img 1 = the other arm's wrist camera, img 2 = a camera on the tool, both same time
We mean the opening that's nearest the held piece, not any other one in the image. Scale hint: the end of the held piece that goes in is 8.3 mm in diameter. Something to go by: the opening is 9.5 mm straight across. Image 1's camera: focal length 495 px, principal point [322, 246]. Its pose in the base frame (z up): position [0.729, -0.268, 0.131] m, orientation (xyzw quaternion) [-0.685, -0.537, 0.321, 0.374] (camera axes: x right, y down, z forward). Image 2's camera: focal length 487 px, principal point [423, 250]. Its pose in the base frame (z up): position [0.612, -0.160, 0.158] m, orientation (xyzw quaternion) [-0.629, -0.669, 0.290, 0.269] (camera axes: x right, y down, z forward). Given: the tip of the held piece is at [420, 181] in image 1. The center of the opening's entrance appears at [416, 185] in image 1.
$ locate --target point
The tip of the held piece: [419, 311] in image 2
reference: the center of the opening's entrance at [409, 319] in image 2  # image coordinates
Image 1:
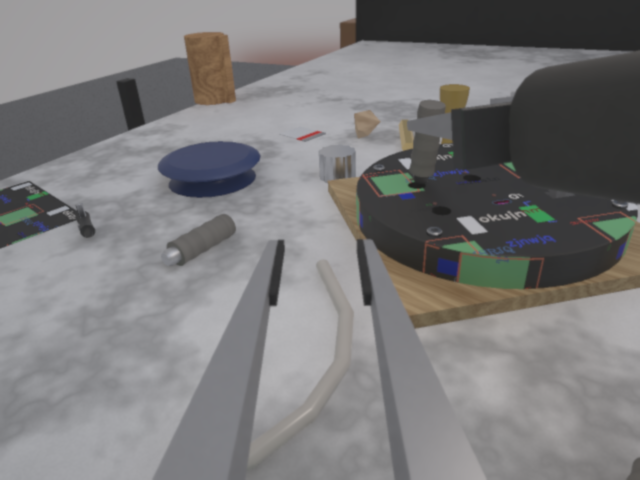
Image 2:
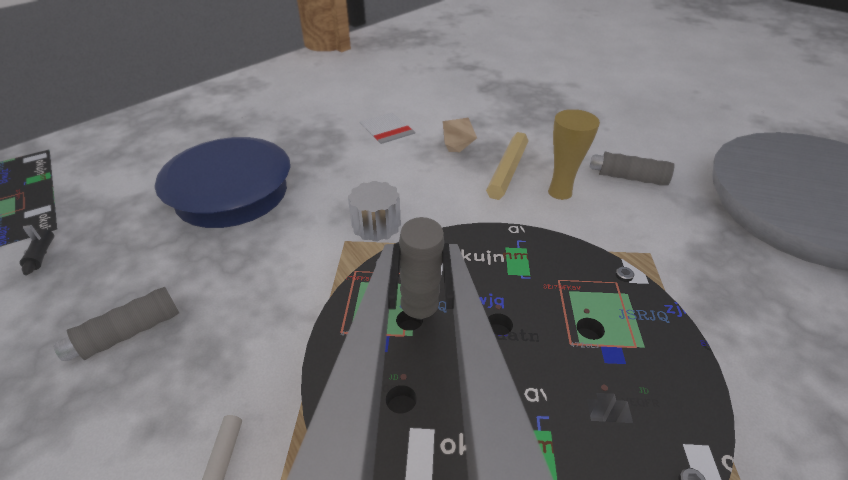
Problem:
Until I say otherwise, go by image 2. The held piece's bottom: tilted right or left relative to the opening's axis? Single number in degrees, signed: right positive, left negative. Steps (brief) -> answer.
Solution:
Bottom at [419, 311]
30 mm back along its center line: [421, 258]
If it were straight, that would be at [418, 249]
The difference has a component of 2.4 px right
At about 3.24 px/mm, that's 2.4 / 3.24 = 0.7 mm
Its upper end leans asin(0.7 / 30) = 1° that way, so its bottom points left
Answer: -1

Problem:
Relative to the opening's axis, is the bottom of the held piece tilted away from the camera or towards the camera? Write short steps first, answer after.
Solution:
Bottom at [419, 311]
30 mm back along its center line: [421, 258]
If it were straight, that would be at [418, 249]
The difference has a component of 8.1 px towards the camera
At about 2.24 px/mm, that's 8.1 / 2.24 = 3.6 mm
Its upper end leans asin(3.6 / 30) = 7° that way, so its bottom points away from the camera
Answer: away

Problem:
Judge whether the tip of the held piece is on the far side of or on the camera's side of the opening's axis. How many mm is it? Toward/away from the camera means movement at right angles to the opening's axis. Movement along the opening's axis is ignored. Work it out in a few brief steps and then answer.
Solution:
Image 2: bottom at [419, 311], opening at [409, 319]
Image 1: bottom at [420, 181], opening at [416, 185]
Let g be the gap along the axis, d the offset away from image 2's camera, and s the offset to the right in image 2
s ≈ 3.5 mm
In image 2 it looks 2.7 mm out along the axis: 0.62 g + 0.78 d - 0.01 s = 2.7
In image 1 it looks 2.3 mm out along the axis: 0.91 g + 0.35 d + 0.2 s = 2.3
Solving: g = 0.6 mm, d = 3.0 mm
Answer: 3.0 mm to the far side
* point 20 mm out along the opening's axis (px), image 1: [419, 148]
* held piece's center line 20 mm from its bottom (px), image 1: [425, 146]
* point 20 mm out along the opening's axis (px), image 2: [408, 280]
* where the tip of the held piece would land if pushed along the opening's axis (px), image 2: [419, 312]
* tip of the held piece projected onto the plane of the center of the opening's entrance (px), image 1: [420, 182]

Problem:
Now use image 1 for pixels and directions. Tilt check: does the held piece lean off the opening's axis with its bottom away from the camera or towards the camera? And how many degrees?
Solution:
5° away
